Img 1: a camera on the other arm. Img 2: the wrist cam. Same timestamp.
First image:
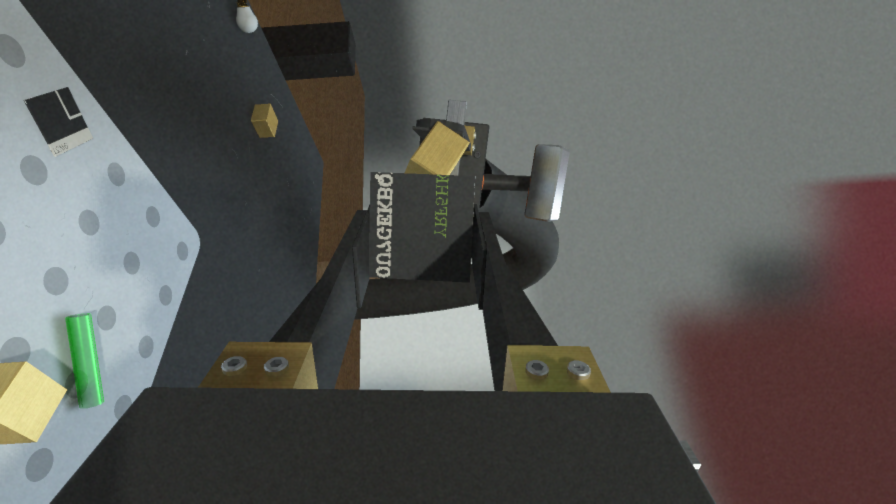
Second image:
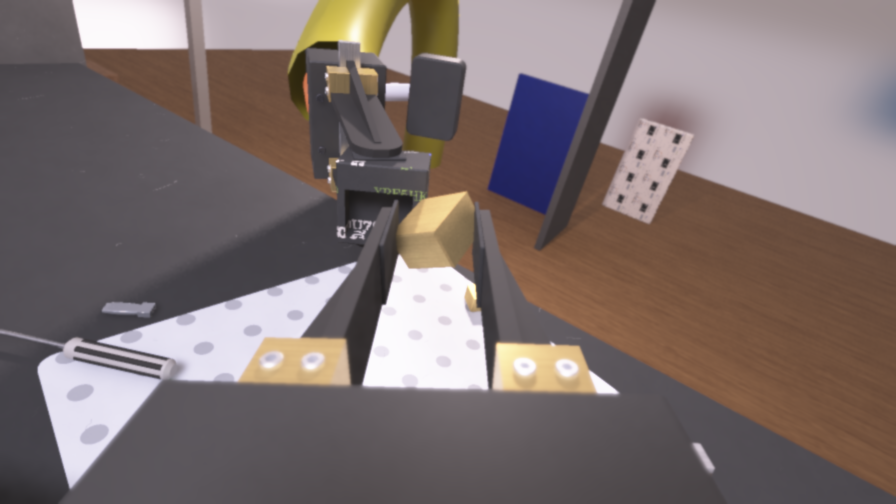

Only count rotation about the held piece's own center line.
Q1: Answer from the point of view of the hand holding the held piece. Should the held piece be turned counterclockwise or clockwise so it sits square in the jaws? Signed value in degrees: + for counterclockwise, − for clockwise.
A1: -30
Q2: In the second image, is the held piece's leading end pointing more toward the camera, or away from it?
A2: away
